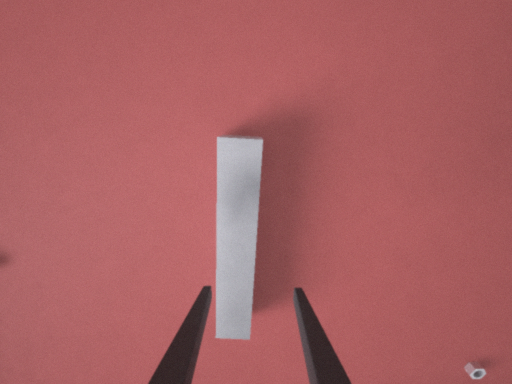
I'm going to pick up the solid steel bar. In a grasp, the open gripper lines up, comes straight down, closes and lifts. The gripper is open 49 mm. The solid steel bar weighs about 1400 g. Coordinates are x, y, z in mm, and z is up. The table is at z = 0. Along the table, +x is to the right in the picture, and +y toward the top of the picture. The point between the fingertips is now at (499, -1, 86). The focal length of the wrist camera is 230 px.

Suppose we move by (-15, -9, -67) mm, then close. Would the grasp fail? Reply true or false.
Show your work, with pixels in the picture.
Open fingertips: (209, 245) and (264, 247)
Their height above the table: 19 mm
Way in: clear.
The fingers overlap it by 11 mm from their tips.
Width at the pads: 33 mm
Once gripped, the pads press on it head-on.
Weight: about 1400 g
Center of mass: (237, 244), 1 mm horizontally from the middle of where it's gripped
The pads can hold that.
Answer: false

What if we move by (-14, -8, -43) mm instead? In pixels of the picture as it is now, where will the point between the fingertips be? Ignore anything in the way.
(235, 262)

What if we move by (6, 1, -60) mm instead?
(260, 240)

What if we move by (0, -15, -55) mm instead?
(253, 260)

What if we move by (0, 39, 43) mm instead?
(250, 287)

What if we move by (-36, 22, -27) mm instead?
(200, 237)

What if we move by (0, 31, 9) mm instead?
(252, 255)

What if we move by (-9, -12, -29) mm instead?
(241, 277)
